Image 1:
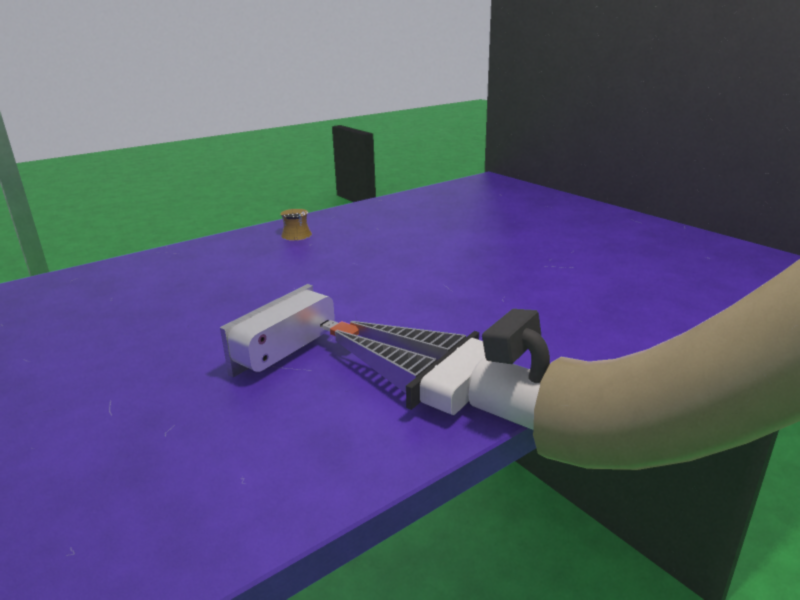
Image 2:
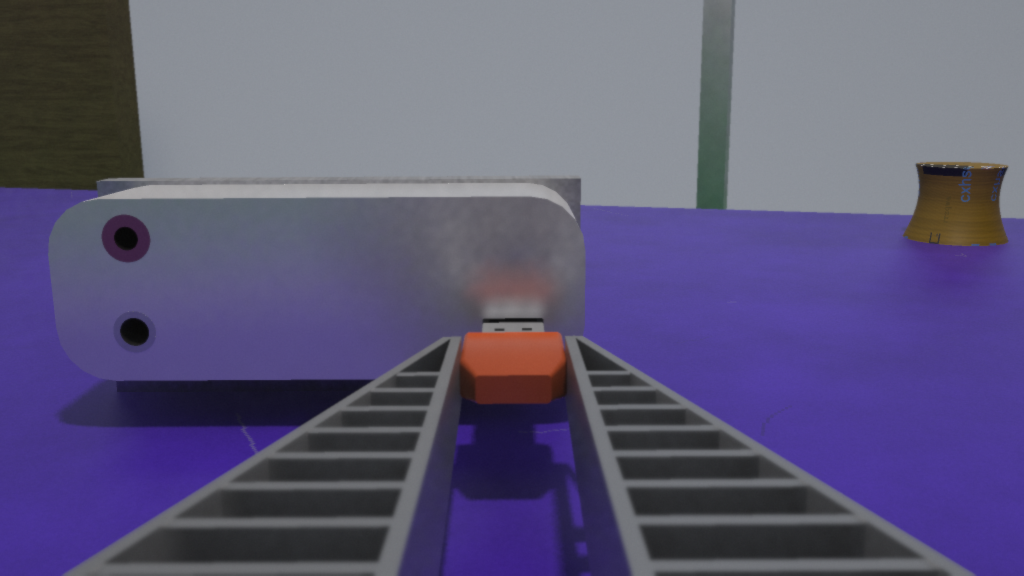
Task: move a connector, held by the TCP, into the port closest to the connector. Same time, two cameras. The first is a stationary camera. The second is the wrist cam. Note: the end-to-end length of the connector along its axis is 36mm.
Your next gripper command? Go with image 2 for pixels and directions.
It's lined up and straight, so slide it straight in.
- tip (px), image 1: (326,324)
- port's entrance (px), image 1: (324,323)
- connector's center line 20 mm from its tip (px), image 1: (342,330)
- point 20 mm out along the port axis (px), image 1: (340,329)
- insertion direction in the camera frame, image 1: [-0.81, -0.24, 0.53]
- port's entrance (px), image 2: (513,329)
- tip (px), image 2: (513,333)
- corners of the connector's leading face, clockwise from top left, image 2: (482,322), (543,322), (543,344), (483,344)
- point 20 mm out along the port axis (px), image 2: (513,357)
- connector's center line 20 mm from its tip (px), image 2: (513,361)
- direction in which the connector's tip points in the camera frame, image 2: [0.00, -0.21, 0.98]
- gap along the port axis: 2.8 mm
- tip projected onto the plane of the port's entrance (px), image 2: (513,329)
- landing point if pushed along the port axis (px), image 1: (324,323)
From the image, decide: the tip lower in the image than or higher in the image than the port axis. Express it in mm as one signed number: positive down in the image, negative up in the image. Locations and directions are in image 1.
0.0
